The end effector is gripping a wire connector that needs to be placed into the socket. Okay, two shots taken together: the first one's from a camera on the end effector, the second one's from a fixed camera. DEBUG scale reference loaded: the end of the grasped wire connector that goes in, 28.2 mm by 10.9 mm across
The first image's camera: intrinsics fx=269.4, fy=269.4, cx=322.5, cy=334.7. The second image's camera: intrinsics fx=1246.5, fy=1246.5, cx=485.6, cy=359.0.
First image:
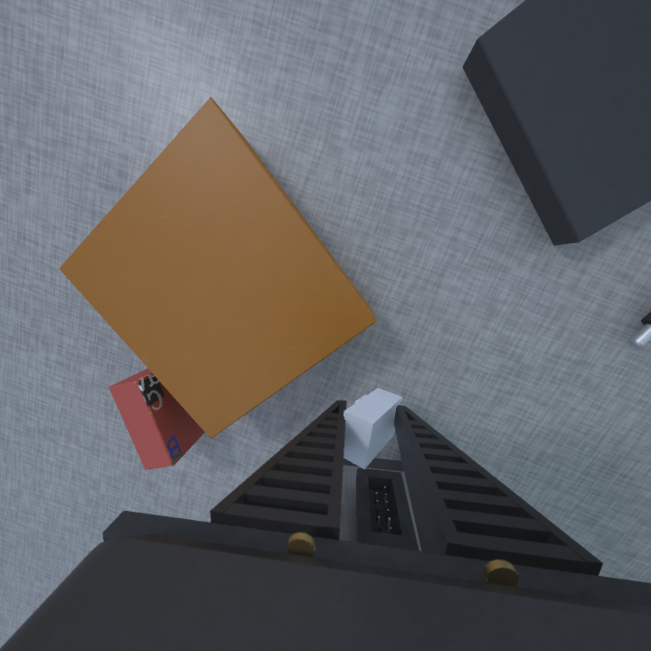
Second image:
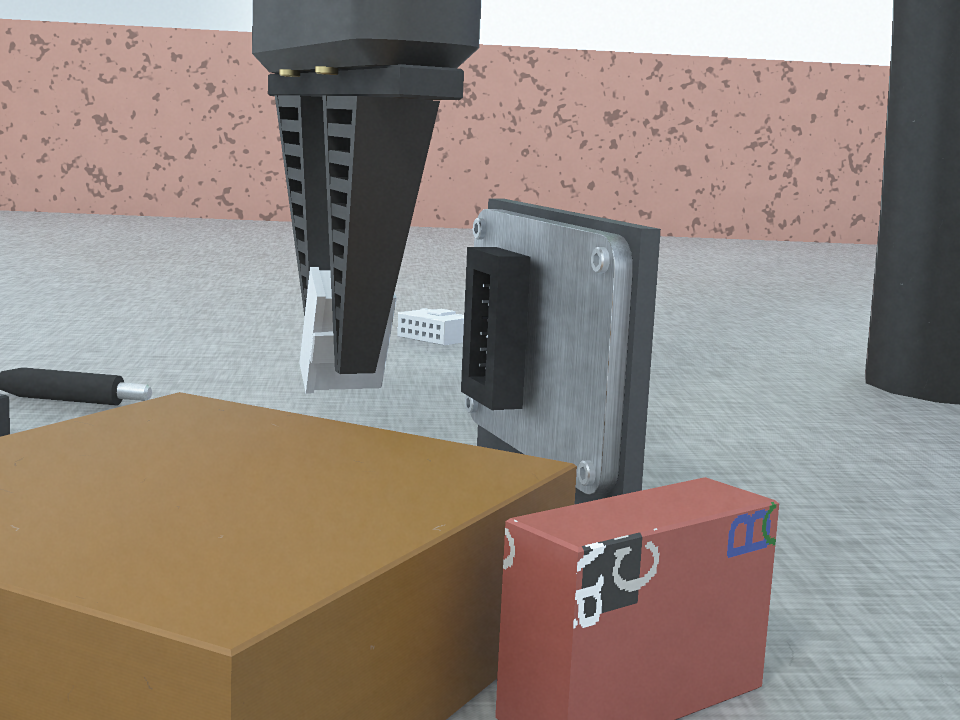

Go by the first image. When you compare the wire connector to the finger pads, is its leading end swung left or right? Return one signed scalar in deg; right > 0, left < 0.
-5
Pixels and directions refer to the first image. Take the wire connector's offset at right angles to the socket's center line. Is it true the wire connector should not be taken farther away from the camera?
No
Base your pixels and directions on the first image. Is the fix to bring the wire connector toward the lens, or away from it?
Away from the lens, 2.5 mm.
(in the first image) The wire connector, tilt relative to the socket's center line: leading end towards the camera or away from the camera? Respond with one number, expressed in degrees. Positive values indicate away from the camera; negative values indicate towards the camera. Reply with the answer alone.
-1
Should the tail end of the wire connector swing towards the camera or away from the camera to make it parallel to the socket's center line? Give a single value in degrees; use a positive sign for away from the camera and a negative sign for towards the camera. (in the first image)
-1
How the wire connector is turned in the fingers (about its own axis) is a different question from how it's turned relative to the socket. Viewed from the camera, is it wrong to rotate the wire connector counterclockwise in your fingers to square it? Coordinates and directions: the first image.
No
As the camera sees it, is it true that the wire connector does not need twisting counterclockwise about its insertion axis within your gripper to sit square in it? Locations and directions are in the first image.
No
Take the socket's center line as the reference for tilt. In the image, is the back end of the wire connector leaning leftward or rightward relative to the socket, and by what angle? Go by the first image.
Rightward, 5°
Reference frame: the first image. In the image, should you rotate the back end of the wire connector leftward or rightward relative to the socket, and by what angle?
Leftward, 5°
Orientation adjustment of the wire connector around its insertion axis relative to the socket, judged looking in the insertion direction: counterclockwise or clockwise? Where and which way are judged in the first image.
counterclockwise
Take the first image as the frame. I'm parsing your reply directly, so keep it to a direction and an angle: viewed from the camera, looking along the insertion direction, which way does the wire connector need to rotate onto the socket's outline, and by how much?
counterclockwise 29°
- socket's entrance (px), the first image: x=382, y=502
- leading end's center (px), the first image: x=368, y=445
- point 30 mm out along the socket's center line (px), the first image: x=389, y=441
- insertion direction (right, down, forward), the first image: [-0.04, 0.97, 0.24]
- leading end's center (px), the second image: x=385, y=330
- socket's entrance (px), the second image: x=479, y=327
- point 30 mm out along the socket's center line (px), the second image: x=368, y=329
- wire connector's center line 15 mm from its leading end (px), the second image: x=324, y=331
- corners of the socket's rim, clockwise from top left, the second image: x=473, y=268, x=490, y=274, x=485, y=385, x=468, y=376
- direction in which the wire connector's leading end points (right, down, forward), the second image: [0.95, -0.02, 0.30]
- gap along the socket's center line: 28.3 mm
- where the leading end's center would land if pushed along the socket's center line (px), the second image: x=492, y=327
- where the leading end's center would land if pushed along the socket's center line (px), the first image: x=363, y=502
